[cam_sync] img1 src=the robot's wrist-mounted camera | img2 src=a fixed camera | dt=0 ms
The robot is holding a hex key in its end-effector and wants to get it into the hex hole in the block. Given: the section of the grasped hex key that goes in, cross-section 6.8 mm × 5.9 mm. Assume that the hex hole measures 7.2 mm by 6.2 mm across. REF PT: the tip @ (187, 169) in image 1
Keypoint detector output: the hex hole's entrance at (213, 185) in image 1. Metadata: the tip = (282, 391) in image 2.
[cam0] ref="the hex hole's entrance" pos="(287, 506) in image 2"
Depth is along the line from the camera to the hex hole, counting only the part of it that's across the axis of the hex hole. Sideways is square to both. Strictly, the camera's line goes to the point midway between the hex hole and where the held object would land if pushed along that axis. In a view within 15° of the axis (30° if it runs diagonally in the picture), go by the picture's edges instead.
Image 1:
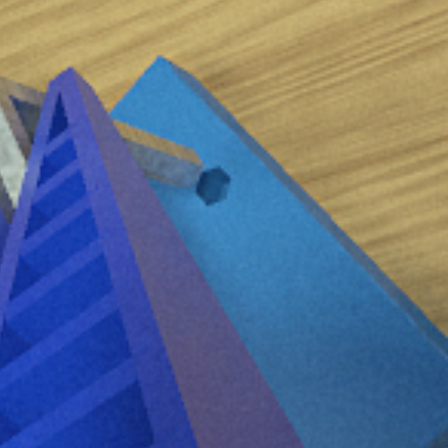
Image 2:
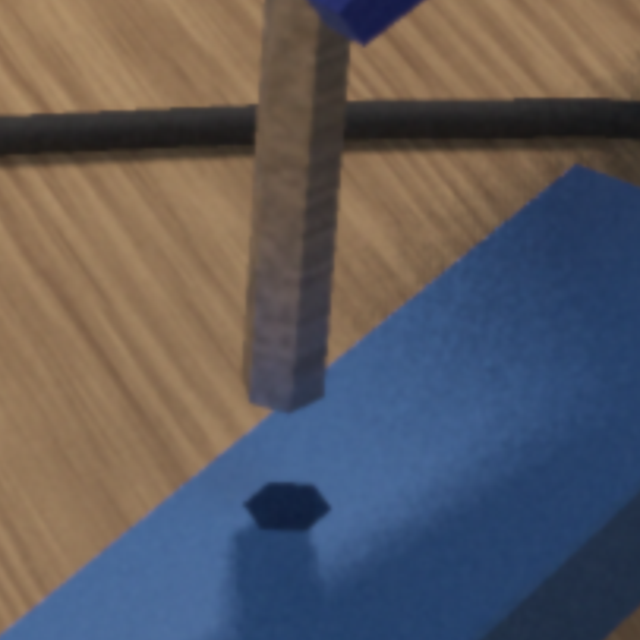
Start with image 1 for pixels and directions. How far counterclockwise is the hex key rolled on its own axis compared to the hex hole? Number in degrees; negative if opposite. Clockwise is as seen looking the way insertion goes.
-13

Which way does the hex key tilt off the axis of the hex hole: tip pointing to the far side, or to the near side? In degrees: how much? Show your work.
Tip at (187, 169)
30 mm back along its center line: (81, 131)
If it were straight, that would be at (83, 119)
The difference has a component of 3.8 px to the near side
At about 5.34 px/mm, that's 3.8 / 5.34 = 0.7 mm
Its back end leans asin(0.7 / 30) = 1° that way, so its tip points to the far side
Answer: Far side, 1°

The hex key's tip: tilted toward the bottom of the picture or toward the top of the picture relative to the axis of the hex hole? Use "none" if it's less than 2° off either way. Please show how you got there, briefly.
Tip at (187, 169)
30 mm back along its center line: (81, 131)
If it were straight, that would be at (83, 119)
The difference has a component of 12.4 px toward the bottom of the picture
At about 6.89 px/mm, that's 12.4 / 6.89 = 1.8 mm
Its back end leans asin(1.8 / 30) = 3° that way, so its tip points toward the top of the picture
Answer: Up
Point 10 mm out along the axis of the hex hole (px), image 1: (183, 171)
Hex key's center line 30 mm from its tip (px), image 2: (304, 62)
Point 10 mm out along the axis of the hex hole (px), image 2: (286, 405)
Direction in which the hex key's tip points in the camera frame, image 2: [-0.06, 0.80, 0.59]
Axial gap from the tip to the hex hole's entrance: 10.6 mm
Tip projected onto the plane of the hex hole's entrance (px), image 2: (283, 499)
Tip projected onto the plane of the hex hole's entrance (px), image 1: (218, 184)
